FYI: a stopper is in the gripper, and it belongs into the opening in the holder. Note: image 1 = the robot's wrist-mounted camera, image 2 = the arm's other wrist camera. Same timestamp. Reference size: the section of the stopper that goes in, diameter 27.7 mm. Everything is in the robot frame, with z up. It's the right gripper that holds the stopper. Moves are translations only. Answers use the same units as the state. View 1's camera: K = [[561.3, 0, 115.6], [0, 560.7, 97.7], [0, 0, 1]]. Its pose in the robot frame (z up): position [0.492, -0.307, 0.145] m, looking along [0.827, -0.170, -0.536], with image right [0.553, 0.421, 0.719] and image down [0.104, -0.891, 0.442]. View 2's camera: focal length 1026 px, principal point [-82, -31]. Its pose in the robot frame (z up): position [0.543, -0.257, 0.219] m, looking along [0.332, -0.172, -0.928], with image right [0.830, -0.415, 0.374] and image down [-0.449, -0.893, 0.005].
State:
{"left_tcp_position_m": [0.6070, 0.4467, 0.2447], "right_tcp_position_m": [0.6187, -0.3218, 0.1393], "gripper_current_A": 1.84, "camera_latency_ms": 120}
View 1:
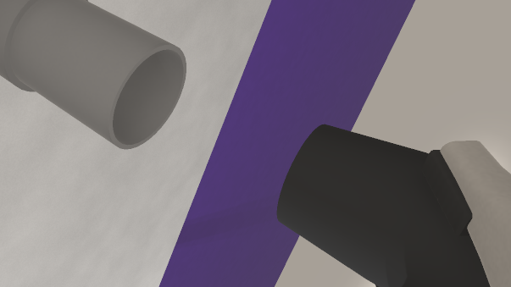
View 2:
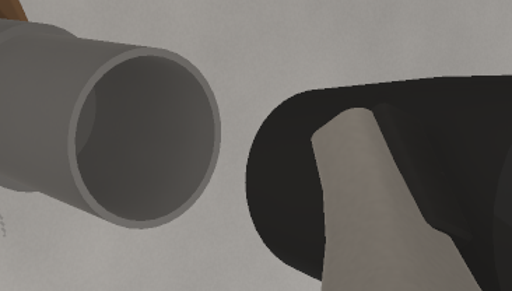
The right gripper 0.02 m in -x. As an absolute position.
[0.5987, -0.3218, 0.1393]
